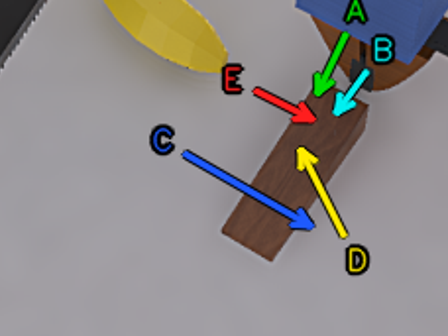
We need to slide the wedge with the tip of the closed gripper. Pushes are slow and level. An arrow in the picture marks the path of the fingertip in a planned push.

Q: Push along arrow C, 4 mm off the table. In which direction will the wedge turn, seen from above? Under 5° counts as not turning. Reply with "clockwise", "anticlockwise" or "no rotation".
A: anticlockwise
